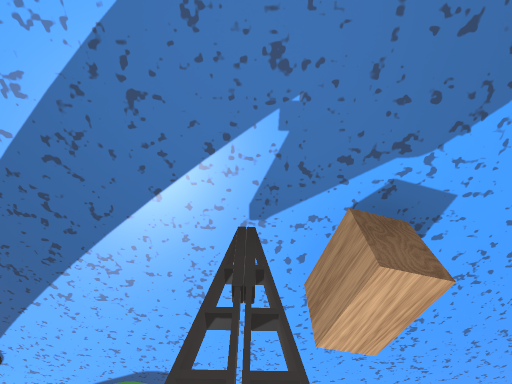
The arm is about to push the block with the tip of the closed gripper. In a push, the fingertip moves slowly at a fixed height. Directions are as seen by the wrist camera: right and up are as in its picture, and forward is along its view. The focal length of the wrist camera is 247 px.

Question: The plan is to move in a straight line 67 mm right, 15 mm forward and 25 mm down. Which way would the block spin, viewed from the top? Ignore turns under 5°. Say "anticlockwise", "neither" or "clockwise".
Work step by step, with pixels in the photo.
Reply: The push goes from (246, 235) to (346, 267).
In the photo, it goes mostly right.
The center of mass is at (362, 283). Projected to the push's height, it's at (357, 272).
The push's line passes through the center of mass.
Pushing right, through the center of mass, slides it with almost no turn.
Answer: neither

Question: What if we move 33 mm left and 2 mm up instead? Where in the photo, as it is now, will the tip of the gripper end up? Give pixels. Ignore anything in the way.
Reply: (192, 231)
